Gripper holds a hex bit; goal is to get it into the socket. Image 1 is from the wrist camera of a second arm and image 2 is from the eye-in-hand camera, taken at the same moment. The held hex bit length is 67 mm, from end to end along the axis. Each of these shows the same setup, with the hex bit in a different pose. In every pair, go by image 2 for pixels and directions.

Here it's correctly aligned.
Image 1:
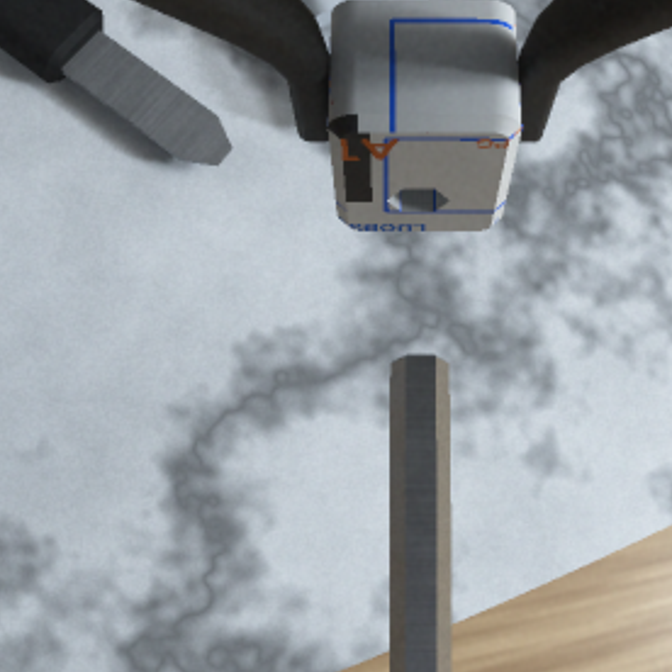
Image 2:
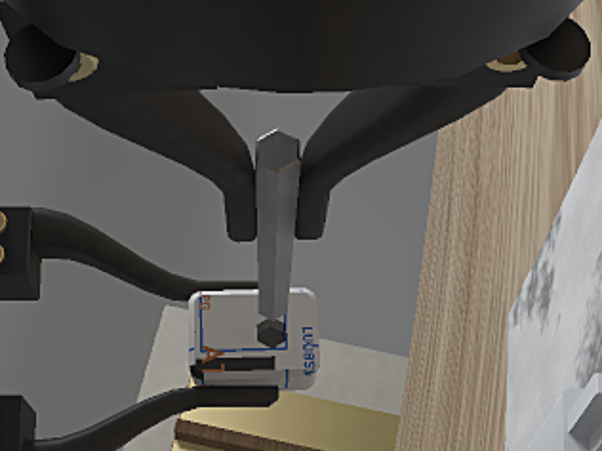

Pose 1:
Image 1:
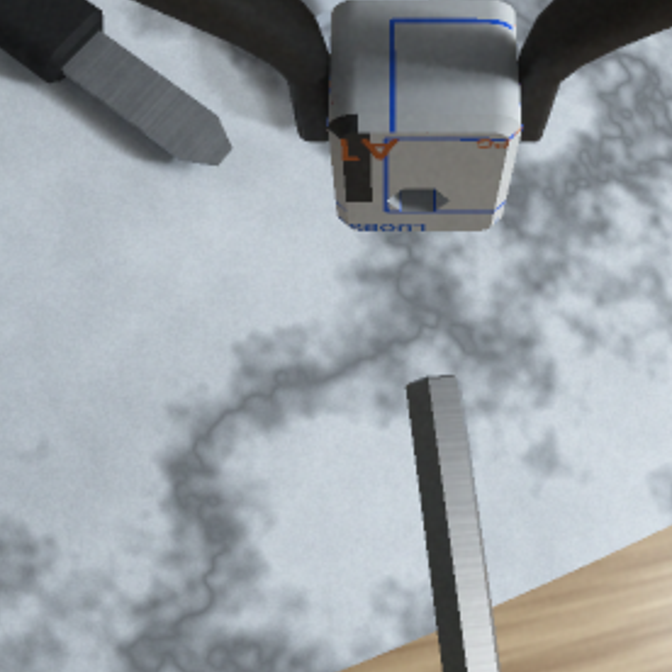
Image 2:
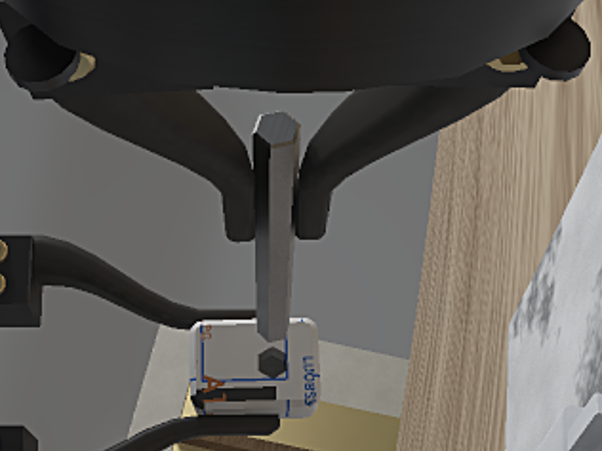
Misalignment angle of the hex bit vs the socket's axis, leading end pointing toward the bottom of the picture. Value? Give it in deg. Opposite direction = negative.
7.1
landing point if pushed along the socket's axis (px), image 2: (271,356)
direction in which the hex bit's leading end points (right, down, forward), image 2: [0.02, 0.37, 0.93]
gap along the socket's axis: 22.1 mm

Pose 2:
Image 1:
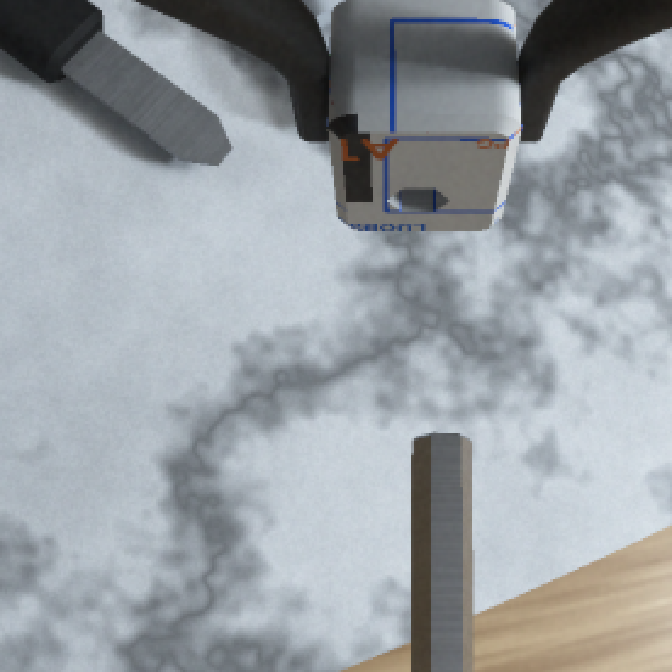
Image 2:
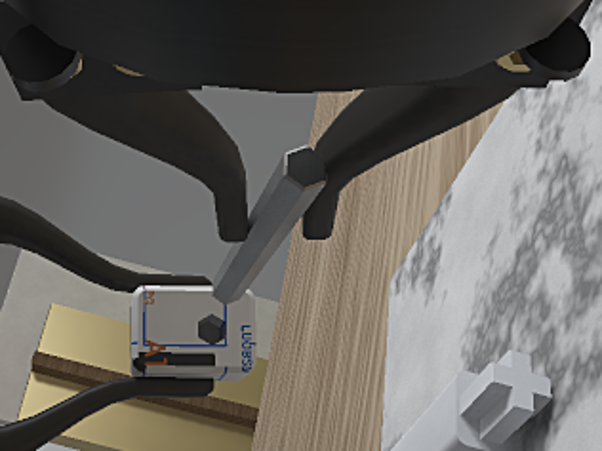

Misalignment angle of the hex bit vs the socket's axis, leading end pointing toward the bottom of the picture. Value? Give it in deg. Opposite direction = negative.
-0.2
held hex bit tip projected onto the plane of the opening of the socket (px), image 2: (209,319)
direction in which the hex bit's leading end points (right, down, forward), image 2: [-0.18, 0.17, 0.97]
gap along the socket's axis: 28.5 mm

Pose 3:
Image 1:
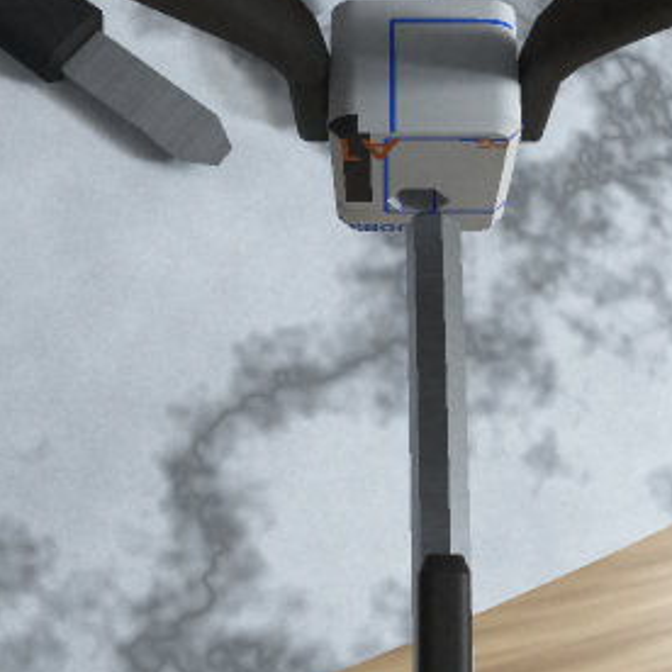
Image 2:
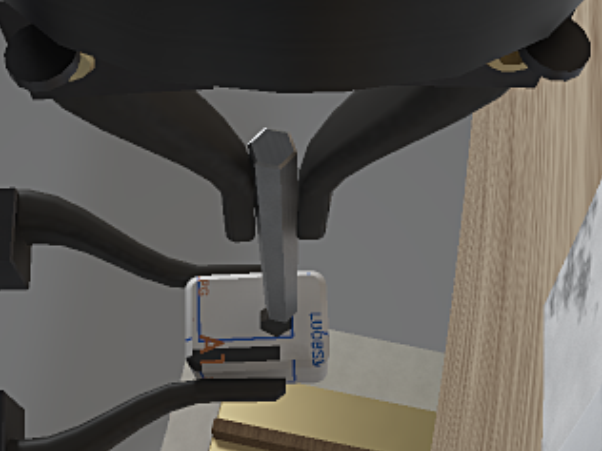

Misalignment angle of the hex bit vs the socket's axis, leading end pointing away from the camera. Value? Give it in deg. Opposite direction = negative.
-0.8
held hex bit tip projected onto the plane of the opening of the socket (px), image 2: (281,311)
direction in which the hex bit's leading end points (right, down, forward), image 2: [0.05, 0.27, 0.96]
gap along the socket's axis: 2.0 mm

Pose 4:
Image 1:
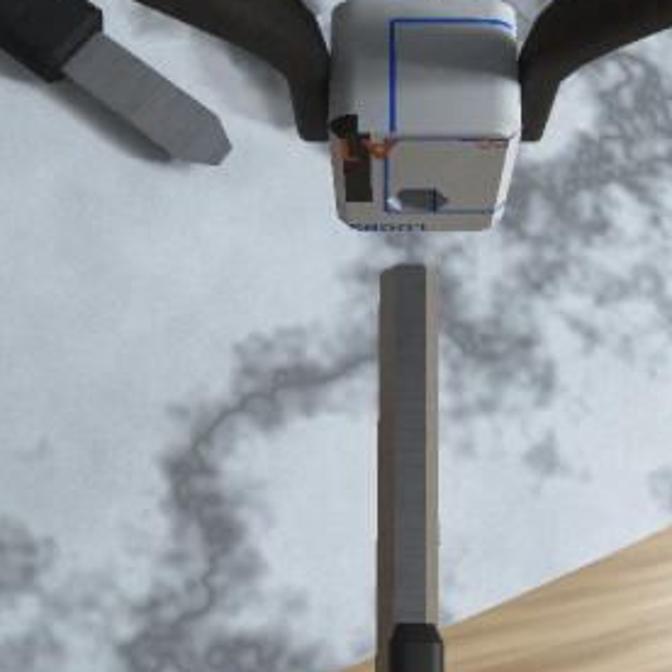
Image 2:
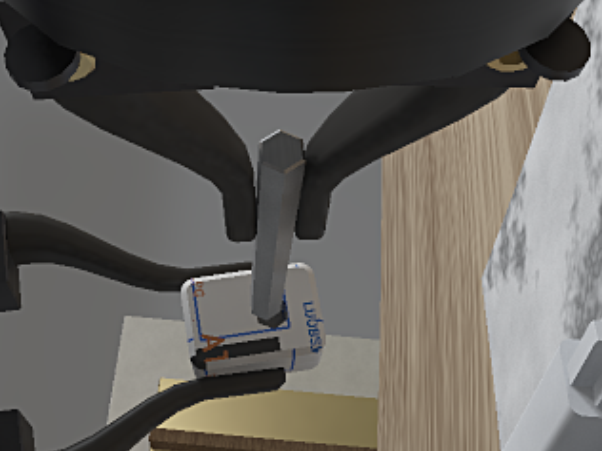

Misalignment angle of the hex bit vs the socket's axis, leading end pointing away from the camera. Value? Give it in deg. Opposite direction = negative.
0.1
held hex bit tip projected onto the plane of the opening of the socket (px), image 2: (264,319)
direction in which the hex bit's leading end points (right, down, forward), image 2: [-0.02, 0.25, 0.97]
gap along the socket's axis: 9.6 mm
